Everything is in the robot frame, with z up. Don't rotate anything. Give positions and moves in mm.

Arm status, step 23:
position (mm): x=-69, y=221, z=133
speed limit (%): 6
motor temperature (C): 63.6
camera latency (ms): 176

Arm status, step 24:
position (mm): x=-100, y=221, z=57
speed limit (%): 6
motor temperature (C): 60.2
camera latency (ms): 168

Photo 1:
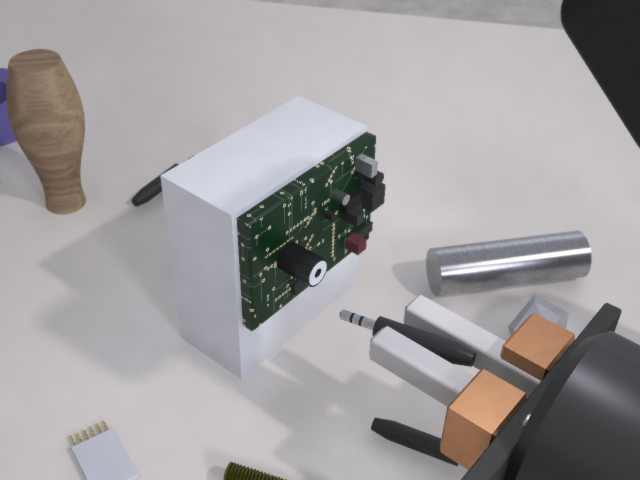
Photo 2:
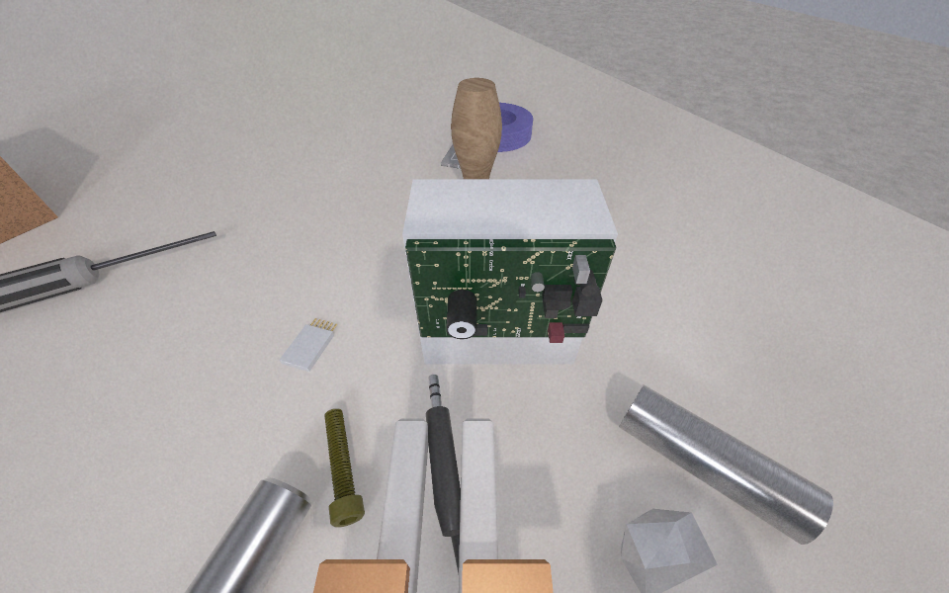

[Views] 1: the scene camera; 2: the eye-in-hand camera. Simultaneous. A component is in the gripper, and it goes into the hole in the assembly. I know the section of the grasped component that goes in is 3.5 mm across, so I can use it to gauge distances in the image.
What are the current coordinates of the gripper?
x=-100, y=221, z=57
